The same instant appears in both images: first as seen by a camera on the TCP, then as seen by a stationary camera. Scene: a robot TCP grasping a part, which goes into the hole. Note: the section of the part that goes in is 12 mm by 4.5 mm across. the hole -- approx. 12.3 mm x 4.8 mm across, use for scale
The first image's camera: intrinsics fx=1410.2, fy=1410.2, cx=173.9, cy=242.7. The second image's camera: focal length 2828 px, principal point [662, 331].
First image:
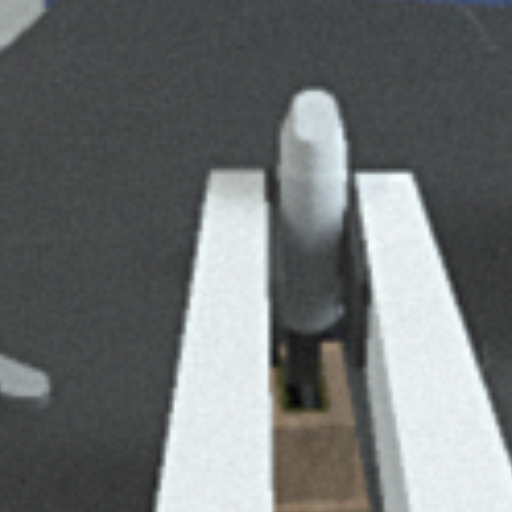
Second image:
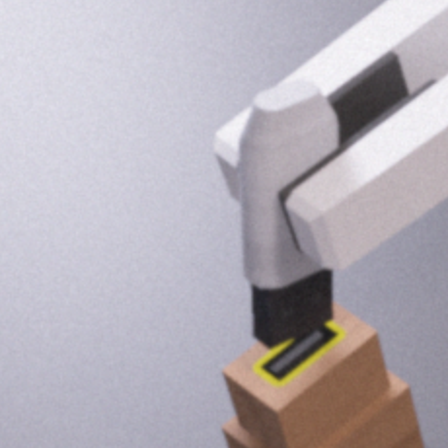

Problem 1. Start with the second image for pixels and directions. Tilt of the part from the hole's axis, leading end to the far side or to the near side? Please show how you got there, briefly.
Leading end at [293, 329]
30 mm back along its center line: [288, 163]
If it were straight, that would be at [253, 188]
The difference has a component of 19.4 px to the far side
At about 4.86 px/mm, that's 19.4 / 4.86 = 4.0 mm
Its top leans asin(4.0 / 30) = 8° that way, so its leading end points to the near side
Answer: near side
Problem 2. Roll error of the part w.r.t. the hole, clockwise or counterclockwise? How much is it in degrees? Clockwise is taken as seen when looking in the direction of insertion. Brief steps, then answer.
Across its leading end, its midline runs from [260, 344] to [325, 313]
Matched to the hole, that would run from [262, 345] to [323, 312]
So it's rolled about 3° clockwise
Answer: 3° clockwise
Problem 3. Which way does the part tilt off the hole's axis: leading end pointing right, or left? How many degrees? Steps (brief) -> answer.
Leading end at [293, 329]
30 mm back along its center line: [288, 163]
If it were straight, that would be at [253, 188]
The difference has a component of 41.2 px right
At about 7.08 px/mm, that's 41.2 / 7.08 = 5.8 mm
Its top leans asin(5.8 / 30) = 11° that way, so its leading end points left
Answer: 11° left
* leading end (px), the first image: [301, 353]
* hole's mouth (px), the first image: [301, 383]
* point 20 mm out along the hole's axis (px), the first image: [301, 260]
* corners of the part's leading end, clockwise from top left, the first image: [284, 322], [316, 323], [319, 386], [285, 386]
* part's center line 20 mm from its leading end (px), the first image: [307, 249]
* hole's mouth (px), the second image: [299, 350]
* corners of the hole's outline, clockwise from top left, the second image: [258, 367], [319, 319], [340, 334], [279, 382]
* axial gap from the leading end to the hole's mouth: 5.0 mm
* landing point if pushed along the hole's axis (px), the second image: [299, 351]
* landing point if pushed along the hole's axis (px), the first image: [301, 383]
